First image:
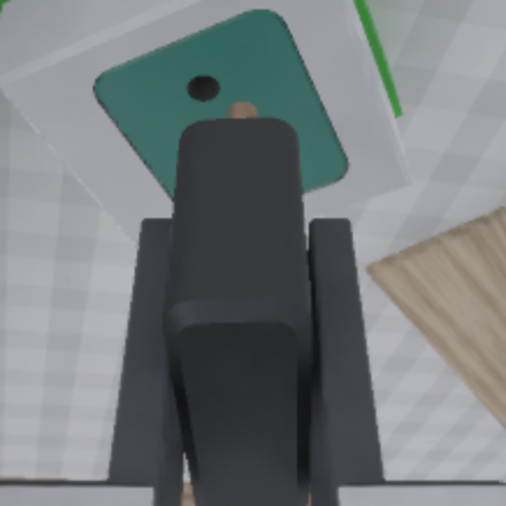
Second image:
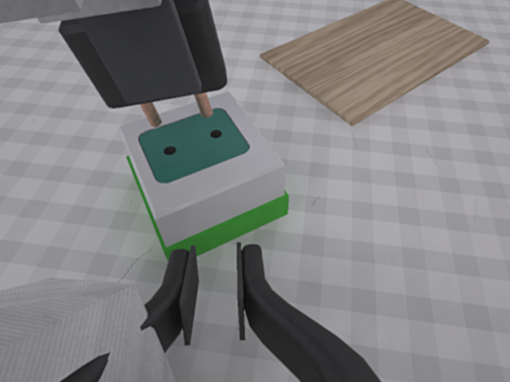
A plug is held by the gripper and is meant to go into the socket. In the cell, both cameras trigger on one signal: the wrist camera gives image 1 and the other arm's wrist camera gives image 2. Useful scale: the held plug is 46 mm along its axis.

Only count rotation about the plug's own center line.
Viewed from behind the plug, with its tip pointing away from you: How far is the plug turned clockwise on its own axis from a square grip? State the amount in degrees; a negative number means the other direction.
-2.7
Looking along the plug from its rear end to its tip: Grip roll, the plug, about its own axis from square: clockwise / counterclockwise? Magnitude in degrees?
Counterclockwise, 2.7°
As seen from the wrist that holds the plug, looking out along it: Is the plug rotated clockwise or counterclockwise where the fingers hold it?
Counterclockwise
